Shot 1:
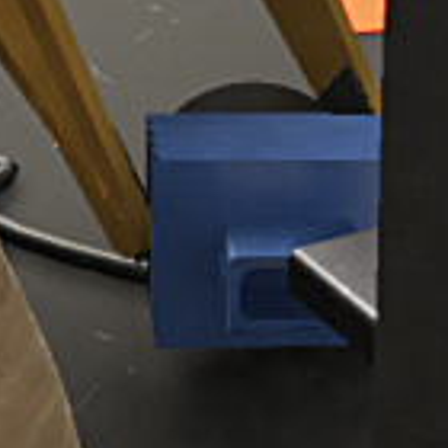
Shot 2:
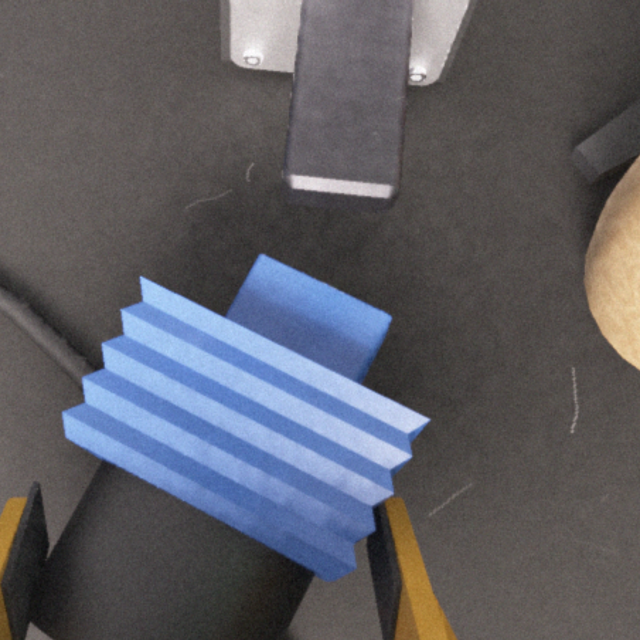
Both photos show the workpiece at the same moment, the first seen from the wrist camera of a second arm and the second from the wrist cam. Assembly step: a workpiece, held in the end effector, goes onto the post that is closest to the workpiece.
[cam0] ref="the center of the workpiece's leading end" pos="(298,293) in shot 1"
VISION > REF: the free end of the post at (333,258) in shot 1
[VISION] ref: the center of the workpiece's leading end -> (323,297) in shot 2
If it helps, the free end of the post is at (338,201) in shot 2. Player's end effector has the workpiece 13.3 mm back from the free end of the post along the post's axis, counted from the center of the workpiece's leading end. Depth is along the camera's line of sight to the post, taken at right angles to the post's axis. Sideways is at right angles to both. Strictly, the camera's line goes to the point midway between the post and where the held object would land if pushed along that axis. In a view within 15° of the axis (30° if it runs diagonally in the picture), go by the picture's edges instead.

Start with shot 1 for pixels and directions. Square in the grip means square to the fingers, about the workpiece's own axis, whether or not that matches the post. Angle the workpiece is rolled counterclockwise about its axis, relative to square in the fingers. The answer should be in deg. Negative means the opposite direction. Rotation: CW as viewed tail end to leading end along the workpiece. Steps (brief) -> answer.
Across its leading end, its midline runs from (228,294) to (366,292)
Square in the fingers, that would run from (228,299) to (366,288)
So it's rolled about 4° counterclockwise
So: +4

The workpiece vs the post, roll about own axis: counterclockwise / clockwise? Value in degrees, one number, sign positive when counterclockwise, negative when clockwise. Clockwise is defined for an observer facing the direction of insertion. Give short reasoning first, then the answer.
Across its leading end, its midline runs from (228,294) to (366,292)
Matched to the post, that would run from (228,298) to (366,288)
So it's rolled about 4° counterclockwise
So: +4

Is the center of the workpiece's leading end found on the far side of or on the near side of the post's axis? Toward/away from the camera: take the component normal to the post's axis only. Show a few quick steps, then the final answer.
Shot 1: leading end at (298,293), post at (333,258)
Shot 2: leading end at (323,297), post at (338,201)
Let g be the gap along the axis, d the offset away from shot 1's camera, and s the offset downward in shot 1
s ≈ 9.3 mm
In shot 1 it looks 1.2 mm out along the axis: 0.65 g - 0.76 d + 0.02 s = 1.2
In shot 2 it looks 17.9 mm out along the axis: 0.9 g + 0.3 d + 0.32 s = 17.9
Solving: g = 13.2 mm, d = 10.0 mm
So: Far side

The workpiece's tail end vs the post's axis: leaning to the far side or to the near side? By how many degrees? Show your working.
Leading end at (298,293)
50 mm back along its center line: (266,193)
If it were straight, that would be at (183,196)
The difference has a component of 53.5 px to the far side
At about 3.79 px/mm, that's 53.5 / 3.79 = 14.1 mm
Its tail end leans asin(14.1 / 50) = 16° that way, so its leading end points to the near side
So: Far side, 16°

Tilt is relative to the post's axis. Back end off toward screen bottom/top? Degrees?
Toward screen top, 14°

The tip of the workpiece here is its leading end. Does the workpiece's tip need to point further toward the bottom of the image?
No

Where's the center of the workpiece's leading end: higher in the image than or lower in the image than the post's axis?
Lower

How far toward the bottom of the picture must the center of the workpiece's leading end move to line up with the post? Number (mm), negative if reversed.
-9.3
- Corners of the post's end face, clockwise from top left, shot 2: (290,187), (391,198), (384,214), (287,203)
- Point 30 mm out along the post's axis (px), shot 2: (323,363)
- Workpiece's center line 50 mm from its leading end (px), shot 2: (198,533)
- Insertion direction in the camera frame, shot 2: [0.11, -0.97, 0.23]
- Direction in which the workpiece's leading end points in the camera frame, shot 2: [0.47, -0.87, 0.17]
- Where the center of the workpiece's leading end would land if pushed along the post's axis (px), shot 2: (330,232)
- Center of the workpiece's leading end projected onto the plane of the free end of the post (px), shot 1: (333,323)

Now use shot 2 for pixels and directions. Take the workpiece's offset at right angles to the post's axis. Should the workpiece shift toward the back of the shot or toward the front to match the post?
Toward the front
